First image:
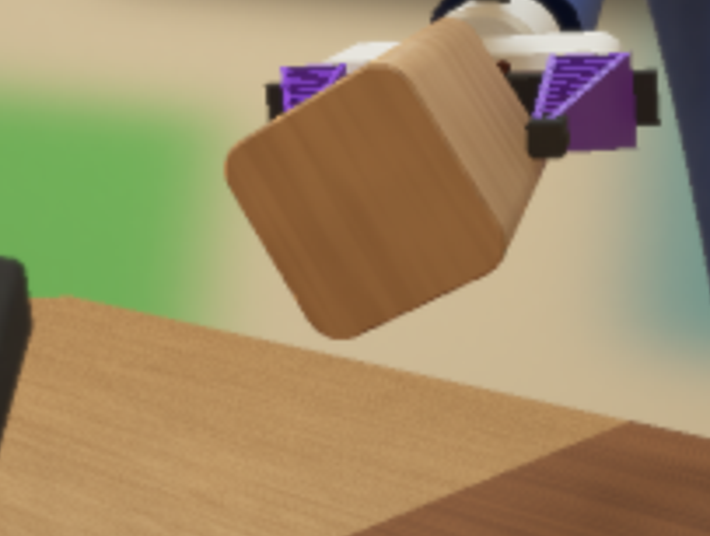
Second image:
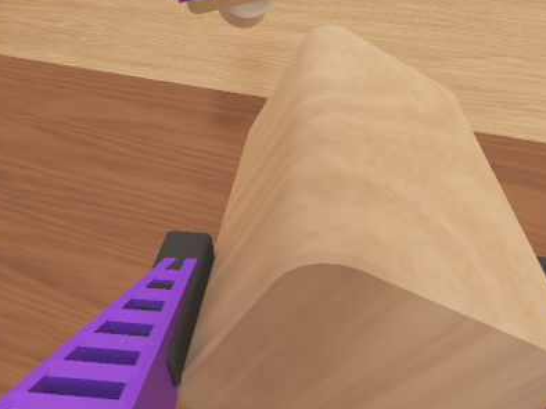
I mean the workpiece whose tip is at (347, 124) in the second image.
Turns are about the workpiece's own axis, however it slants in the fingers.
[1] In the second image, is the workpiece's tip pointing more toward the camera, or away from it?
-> away

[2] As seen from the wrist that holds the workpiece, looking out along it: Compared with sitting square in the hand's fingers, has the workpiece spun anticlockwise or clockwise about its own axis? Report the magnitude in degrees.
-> clockwise, 27.6°

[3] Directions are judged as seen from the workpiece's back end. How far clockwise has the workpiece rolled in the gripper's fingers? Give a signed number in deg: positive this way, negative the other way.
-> 27.6

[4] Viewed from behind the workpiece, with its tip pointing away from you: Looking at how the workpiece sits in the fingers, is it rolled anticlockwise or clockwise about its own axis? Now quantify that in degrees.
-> clockwise, 27.6°

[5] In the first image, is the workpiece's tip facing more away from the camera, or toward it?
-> toward

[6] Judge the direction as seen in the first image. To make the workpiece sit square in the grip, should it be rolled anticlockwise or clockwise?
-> clockwise
